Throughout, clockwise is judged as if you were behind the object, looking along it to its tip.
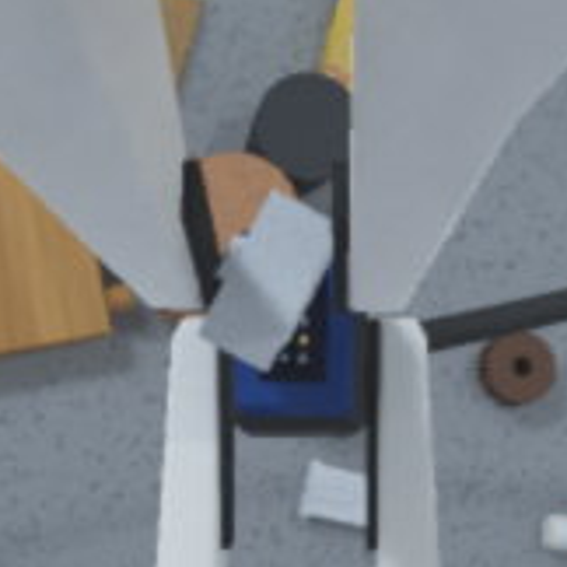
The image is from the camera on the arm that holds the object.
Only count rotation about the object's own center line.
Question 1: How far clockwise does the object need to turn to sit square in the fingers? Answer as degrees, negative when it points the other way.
-27

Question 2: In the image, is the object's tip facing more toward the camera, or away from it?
Away
